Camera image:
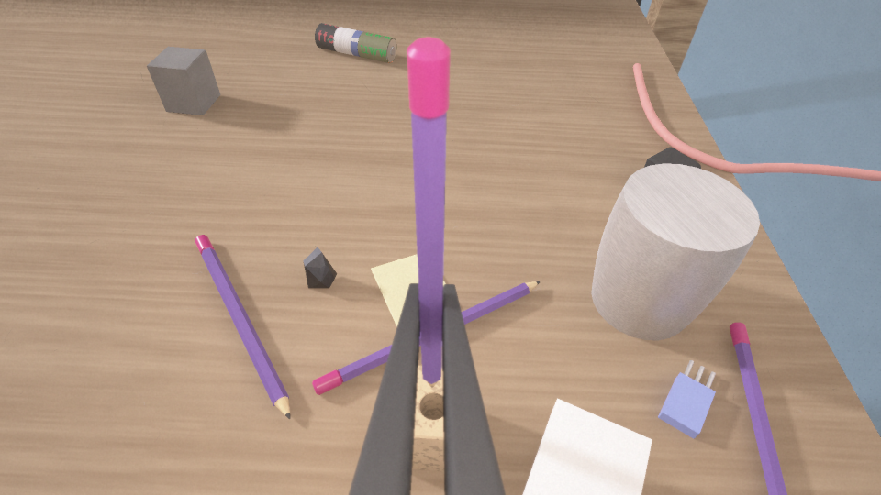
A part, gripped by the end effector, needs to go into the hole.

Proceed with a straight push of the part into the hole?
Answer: Yes. It's lined up and straight, so slide it straight in.
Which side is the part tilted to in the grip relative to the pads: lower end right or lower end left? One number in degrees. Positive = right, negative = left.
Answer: 1
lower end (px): [432, 386]
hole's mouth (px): [433, 405]
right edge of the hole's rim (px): [448, 406]
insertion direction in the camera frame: [-0.03, 0.68, 0.73]
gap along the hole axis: 0.0146 m
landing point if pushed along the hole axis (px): [431, 404]
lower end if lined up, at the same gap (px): [434, 387]
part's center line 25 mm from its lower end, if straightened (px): [433, 349]
